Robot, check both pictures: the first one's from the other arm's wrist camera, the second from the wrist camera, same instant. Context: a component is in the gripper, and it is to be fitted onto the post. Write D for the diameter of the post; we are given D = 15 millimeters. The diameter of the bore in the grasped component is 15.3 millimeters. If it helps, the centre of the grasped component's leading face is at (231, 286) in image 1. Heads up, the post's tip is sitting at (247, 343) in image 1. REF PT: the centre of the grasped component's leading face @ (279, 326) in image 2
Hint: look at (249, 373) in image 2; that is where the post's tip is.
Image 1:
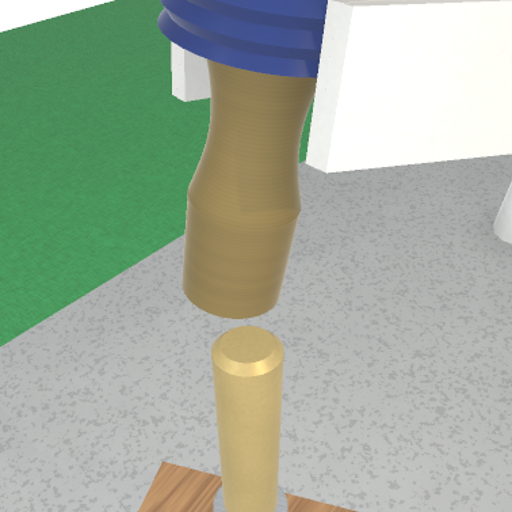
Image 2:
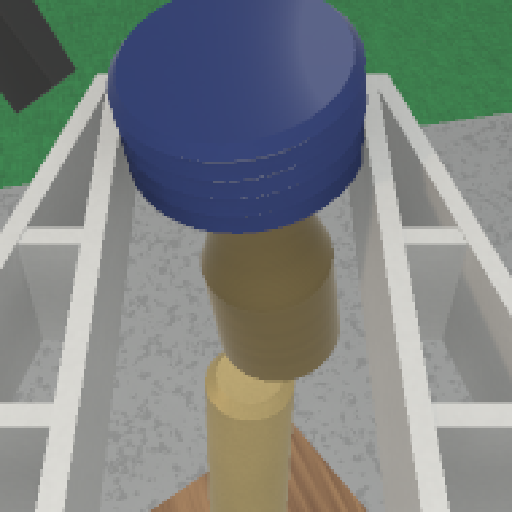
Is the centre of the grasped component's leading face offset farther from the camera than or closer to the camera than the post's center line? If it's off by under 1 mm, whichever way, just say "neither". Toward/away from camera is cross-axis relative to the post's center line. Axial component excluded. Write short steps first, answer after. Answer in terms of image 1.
Image 1: leading end at (231, 286), post at (247, 343)
Image 2: leading end at (279, 326), post at (249, 373)
Let g be the gap along the axis, d the offset away from image 1's camera, and s the offset to the right in image 1
s ≈ -2.8 mm
In image 1 it looks 11.1 mm out along the axis: 0.74 g + 0.68 d + 0.01 s = 11.1
In image 2 it looks 7.1 mm out along the axis: 0.58 g - 0.46 d - 0.67 s = 7.1
Solving: g = 11.8 mm, d = 3.5 mm
=> farther

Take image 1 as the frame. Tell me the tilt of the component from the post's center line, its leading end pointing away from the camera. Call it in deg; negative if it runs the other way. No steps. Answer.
2

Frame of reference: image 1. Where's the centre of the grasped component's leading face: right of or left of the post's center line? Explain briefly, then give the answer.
Leading end at (231, 286), post at (247, 343)
Gap along the axis ≈ 11.9 mm
Pushed straight on, it lands at (233, 332)
Its miss has a component of 13.8 px left
Scale that way ≈ 4.85 px/mm
Offset = 13.8 / 4.85 = 2.8 mm
=> left

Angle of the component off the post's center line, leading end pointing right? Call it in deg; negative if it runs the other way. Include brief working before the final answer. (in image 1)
Leading end at (231, 286)
30 mm back along its center line: (254, 133)
If it were straight, that would be at (224, 128)
The difference has a component of 30.4 px right
At about 6.49 px/mm, that's 30.4 / 6.49 = 4.7 mm
Its back end leans asin(4.7 / 30) = 9° that way, so its leading end points left
=> -9

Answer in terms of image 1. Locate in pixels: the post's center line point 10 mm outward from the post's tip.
(246, 305)

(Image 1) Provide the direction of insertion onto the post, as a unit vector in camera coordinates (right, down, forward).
[0.04, 0.70, 0.71]

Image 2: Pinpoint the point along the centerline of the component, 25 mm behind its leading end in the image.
(262, 229)

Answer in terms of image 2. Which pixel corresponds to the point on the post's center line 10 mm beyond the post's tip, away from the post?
(250, 335)

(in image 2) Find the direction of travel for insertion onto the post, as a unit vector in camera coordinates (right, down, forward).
[0.00, 0.80, 0.59]

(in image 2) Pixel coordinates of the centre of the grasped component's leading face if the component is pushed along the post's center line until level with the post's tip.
(277, 372)

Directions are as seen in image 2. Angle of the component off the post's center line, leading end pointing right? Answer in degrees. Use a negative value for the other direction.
7

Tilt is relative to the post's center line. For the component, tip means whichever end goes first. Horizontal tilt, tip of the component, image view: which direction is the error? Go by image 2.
Right

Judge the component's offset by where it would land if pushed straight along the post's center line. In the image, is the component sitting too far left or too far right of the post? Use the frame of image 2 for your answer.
Right

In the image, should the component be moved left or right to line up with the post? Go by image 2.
Left
